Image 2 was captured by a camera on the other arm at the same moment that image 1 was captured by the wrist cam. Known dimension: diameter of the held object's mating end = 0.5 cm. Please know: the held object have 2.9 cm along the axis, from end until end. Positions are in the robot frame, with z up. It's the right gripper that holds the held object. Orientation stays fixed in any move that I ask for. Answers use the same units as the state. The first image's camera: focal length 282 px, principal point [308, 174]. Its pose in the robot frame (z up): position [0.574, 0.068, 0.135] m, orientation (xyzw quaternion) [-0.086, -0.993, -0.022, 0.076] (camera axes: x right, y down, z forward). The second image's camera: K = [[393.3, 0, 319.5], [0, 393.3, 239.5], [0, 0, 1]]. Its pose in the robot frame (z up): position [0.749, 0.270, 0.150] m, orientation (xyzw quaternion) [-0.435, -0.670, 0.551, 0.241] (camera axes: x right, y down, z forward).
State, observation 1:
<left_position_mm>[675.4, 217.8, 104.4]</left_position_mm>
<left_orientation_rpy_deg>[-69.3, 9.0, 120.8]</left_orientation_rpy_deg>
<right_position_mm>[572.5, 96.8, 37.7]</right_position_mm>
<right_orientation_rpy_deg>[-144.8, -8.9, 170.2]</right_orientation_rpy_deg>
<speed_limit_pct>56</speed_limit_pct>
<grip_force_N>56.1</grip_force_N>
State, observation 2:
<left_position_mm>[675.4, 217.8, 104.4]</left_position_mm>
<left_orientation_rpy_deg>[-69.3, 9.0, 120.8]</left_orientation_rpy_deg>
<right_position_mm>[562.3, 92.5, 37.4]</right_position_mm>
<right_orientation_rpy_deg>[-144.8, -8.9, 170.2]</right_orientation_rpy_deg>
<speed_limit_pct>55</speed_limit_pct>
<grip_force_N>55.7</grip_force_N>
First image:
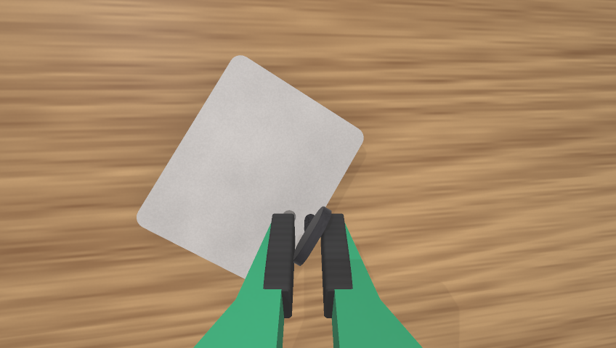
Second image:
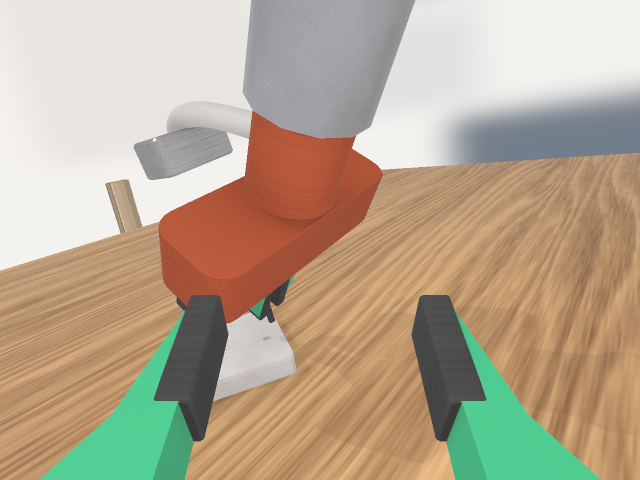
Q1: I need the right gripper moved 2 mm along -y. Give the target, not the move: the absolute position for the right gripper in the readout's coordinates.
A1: [562.3, 90.5, 37.4]
